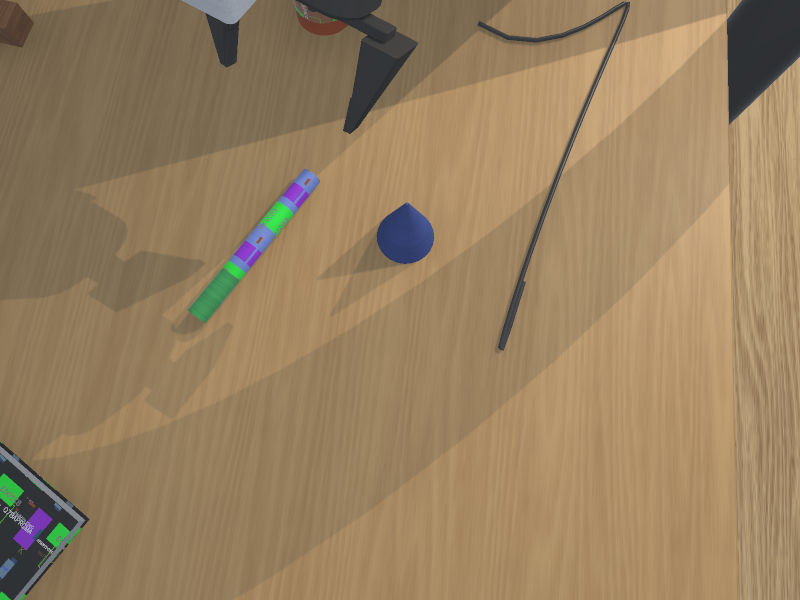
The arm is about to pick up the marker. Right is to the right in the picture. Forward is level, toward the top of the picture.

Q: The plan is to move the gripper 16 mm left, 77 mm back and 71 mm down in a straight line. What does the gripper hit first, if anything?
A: Nothing
